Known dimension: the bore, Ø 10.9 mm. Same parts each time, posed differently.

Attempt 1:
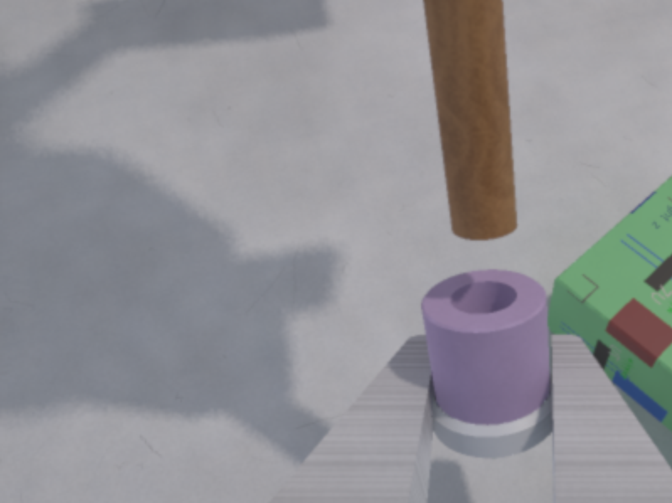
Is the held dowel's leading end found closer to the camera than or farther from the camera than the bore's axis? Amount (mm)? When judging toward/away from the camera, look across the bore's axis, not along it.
0.6 mm farther

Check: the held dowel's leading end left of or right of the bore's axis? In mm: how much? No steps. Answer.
1.2 mm right

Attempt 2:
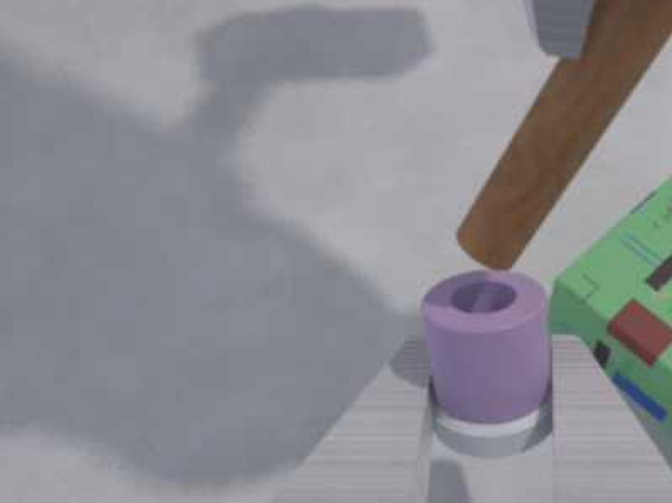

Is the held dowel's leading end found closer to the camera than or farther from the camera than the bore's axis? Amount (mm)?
1.3 mm closer

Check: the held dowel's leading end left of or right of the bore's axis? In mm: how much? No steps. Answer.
1.1 mm right

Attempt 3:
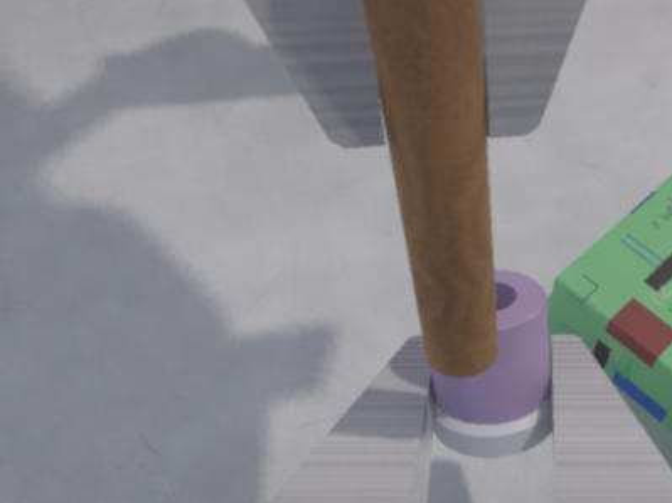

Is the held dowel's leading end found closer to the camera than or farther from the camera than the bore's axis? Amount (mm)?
17.1 mm closer

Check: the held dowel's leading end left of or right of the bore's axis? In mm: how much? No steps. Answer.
4.1 mm left

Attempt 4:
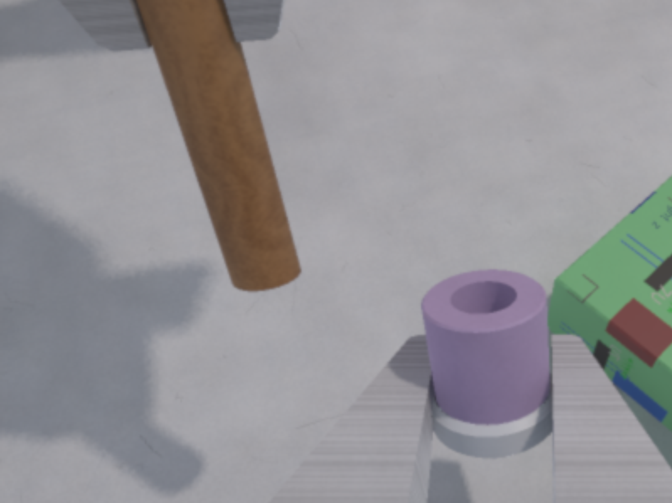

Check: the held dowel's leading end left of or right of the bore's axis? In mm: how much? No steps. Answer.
32.1 mm left

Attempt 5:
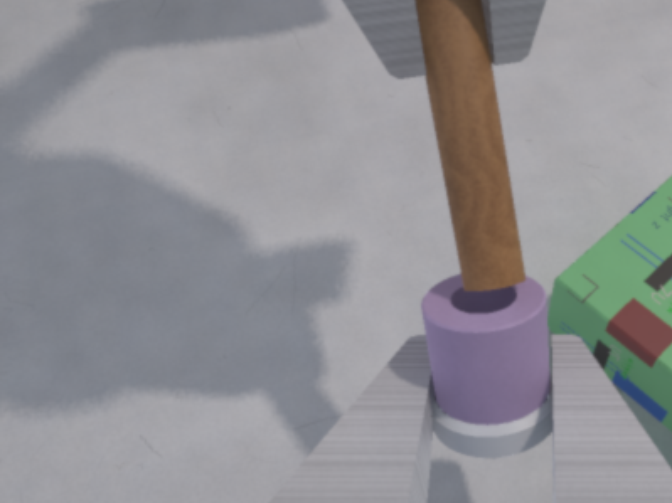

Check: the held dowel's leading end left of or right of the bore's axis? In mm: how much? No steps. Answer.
2.0 mm right

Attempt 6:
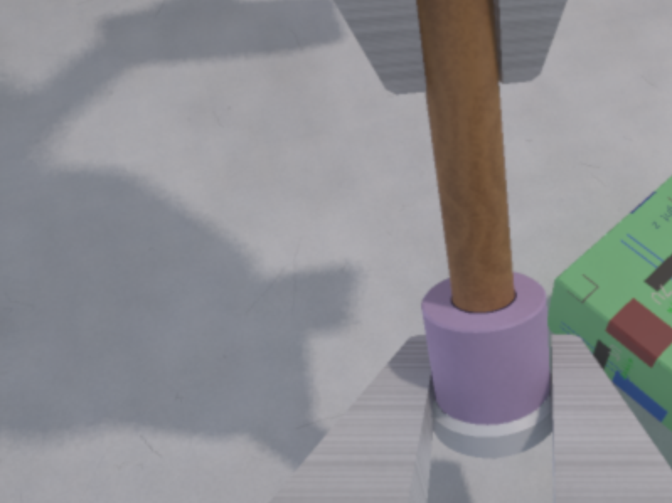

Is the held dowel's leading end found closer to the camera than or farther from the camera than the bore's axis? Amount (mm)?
0.0 mm

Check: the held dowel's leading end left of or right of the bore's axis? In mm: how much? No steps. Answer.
0.0 mm

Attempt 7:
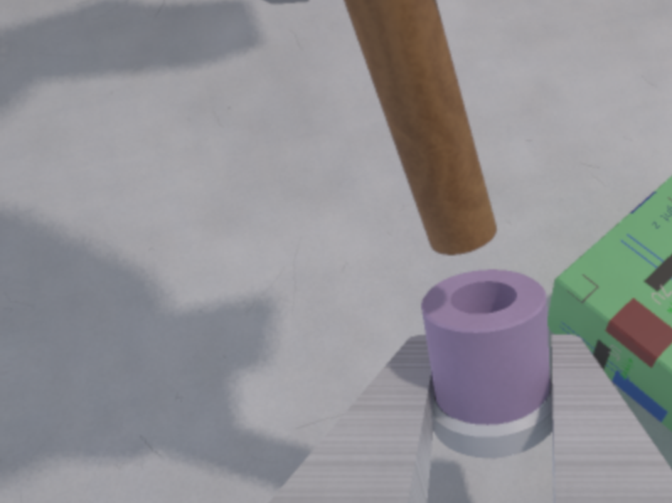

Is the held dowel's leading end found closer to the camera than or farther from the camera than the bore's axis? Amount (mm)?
4.3 mm closer

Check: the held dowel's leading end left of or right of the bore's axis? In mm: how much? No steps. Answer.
2.1 mm left

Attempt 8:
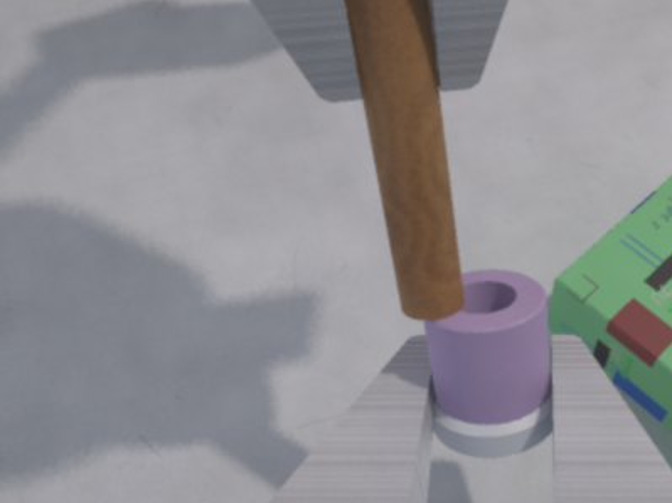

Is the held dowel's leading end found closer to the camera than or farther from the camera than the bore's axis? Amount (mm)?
0.7 mm closer

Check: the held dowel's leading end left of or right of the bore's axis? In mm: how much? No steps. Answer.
8.2 mm left
